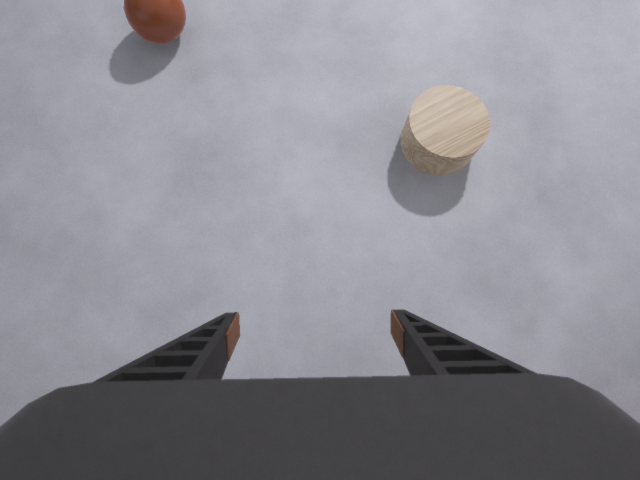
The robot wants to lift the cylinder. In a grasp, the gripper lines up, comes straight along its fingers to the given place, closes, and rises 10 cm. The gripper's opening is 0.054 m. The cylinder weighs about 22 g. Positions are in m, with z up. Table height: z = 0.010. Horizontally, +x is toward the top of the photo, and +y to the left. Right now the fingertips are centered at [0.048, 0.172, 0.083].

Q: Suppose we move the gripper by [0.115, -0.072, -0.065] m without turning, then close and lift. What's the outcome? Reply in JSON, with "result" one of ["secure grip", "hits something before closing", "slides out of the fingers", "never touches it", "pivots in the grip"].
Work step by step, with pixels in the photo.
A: Open fingertips: [392, 129] and [483, 128]
Their height above the table: 0.008 m
Way in: clear.
The fingers overlap it by 0.020 m from their tips.
Width at the pads: 0.043 m
Once gripped, the pads press on it head-on.
Weight: about 22 g
Center of mass: [443, 131]
The pads can hold that.
Answer: {"result": "secure grip"}
